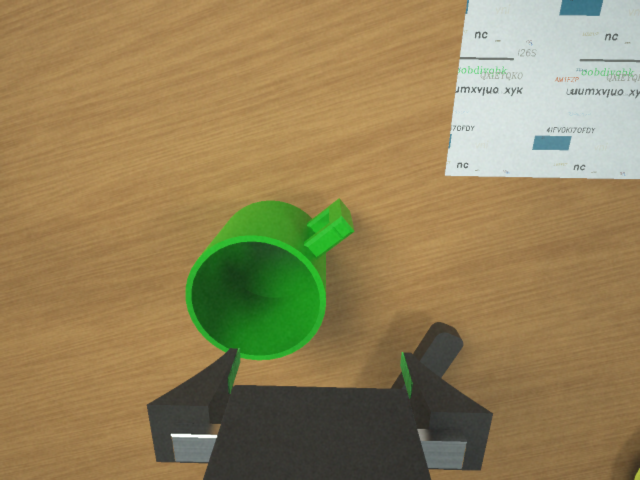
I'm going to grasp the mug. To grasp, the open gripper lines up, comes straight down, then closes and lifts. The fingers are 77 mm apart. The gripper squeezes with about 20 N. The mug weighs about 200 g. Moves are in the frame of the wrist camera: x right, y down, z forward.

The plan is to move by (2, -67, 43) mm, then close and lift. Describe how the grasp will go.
A finger hits the mug on the way in.

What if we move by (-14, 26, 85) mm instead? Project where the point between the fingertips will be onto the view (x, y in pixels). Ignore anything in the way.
(299, 356)

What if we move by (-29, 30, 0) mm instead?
(259, 418)

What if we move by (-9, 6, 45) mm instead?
(305, 343)

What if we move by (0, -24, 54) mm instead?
(320, 291)
